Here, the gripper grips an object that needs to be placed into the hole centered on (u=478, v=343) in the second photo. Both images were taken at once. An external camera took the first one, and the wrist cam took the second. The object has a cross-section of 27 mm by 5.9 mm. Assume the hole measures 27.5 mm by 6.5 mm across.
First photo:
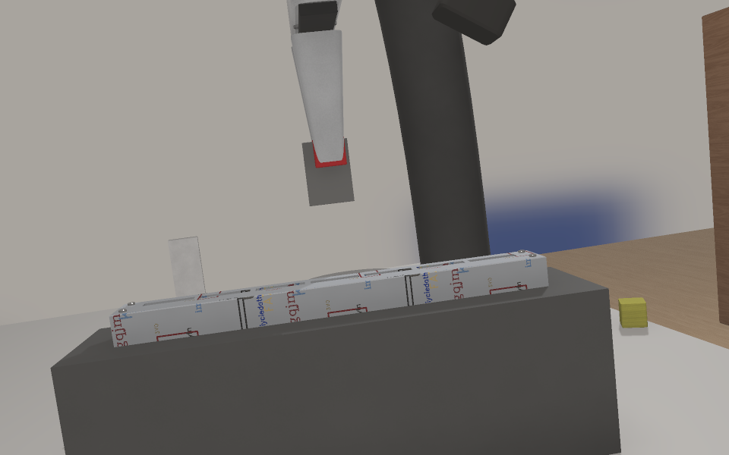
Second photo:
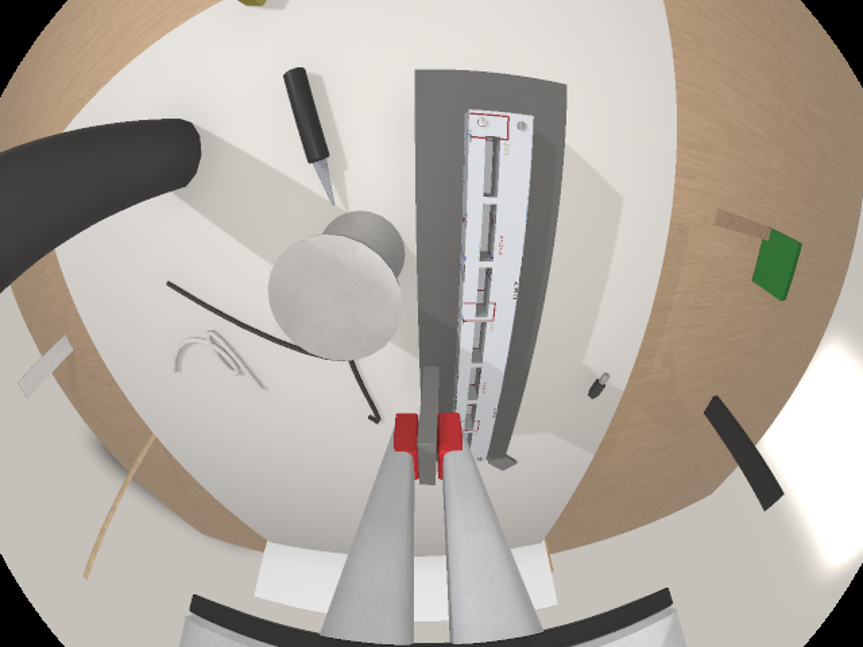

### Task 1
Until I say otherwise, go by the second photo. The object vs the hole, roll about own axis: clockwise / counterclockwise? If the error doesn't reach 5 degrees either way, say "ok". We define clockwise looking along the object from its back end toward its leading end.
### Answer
ok
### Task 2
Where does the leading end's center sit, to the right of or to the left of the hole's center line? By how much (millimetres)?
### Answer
25 mm left
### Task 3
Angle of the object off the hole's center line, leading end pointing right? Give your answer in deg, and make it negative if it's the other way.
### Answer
3
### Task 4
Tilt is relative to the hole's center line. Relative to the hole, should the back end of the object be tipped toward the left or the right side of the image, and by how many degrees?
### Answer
Toward the right side, 3 degrees
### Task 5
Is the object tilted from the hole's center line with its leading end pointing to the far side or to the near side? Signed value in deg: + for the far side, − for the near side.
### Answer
1
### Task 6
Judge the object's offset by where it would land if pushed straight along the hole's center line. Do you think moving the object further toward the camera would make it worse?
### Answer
Yes
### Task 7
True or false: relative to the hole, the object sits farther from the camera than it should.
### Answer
False
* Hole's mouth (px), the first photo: [334, 279]
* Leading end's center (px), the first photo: [331, 203]
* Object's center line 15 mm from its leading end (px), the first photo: [328, 178]
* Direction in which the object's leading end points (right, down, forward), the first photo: [0.12, 0.99, 0.05]
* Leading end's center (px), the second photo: [431, 390]
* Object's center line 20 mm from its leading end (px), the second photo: [429, 427]
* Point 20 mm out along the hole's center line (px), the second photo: [484, 367]
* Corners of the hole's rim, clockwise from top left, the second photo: [474, 322], [487, 322], [482, 363], [471, 363]
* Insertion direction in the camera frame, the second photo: [-0.02, -0.53, 0.85]
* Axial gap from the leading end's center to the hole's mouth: 41 mm
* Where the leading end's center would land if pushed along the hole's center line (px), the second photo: [430, 336]
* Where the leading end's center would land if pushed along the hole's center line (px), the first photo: [340, 270]
